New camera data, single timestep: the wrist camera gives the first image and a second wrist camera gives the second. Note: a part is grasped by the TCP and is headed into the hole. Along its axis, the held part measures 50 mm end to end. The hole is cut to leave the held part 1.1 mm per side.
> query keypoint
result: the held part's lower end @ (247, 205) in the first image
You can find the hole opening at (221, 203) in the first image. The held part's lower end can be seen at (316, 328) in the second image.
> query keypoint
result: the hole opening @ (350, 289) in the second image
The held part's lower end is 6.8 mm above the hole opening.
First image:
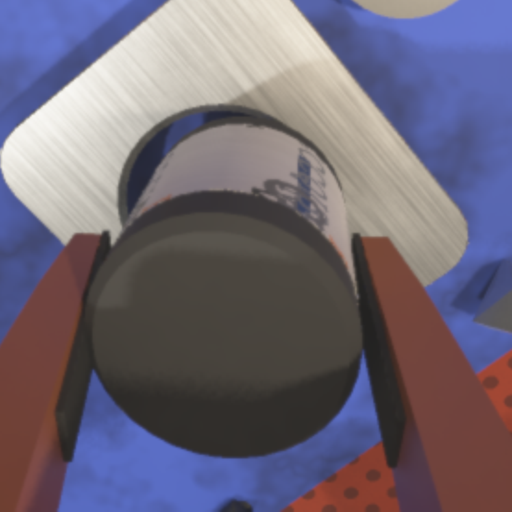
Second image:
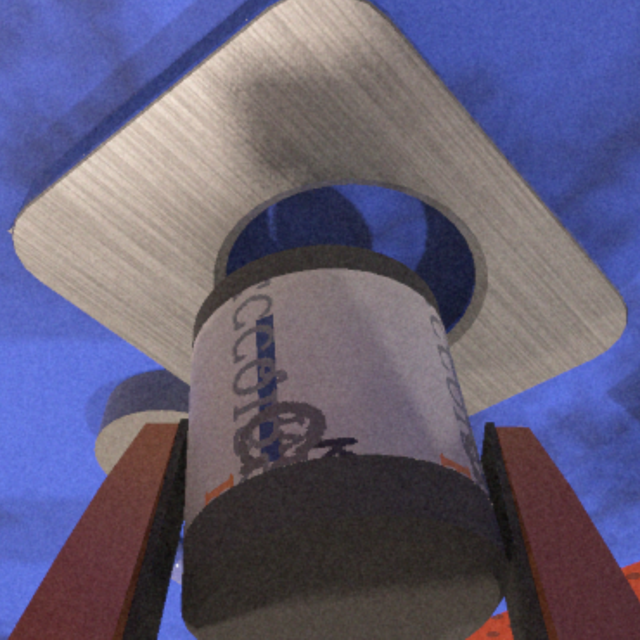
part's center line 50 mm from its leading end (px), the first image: (217, 349)
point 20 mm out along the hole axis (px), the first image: (219, 247)
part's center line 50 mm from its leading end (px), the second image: (349, 617)
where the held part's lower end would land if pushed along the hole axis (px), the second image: (317, 301)
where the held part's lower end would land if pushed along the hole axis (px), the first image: (246, 191)
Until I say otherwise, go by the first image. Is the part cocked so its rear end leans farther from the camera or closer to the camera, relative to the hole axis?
closer
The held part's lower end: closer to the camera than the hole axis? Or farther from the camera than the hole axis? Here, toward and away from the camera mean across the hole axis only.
closer
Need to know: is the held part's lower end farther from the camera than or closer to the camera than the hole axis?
closer
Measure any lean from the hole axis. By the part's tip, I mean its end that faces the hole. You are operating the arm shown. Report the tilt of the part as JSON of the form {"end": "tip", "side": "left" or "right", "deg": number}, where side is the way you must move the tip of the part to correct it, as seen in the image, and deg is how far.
{"end": "tip", "side": "left", "deg": 6}
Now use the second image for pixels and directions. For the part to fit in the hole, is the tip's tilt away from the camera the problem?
No
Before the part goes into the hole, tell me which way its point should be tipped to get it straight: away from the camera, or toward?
Away
